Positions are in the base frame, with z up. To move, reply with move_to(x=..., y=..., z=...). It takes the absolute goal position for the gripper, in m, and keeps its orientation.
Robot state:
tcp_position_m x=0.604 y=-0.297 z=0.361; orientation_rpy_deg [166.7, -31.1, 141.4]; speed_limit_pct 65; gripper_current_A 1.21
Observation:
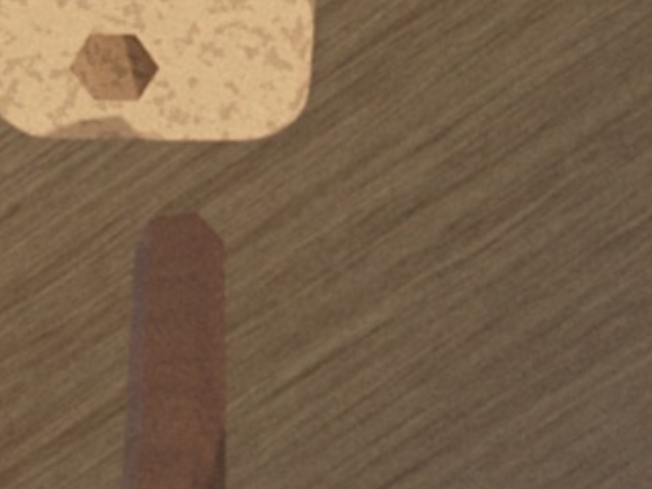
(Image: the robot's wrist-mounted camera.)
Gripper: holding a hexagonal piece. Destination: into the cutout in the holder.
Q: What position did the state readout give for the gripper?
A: x=0.604 y=-0.297 z=0.361
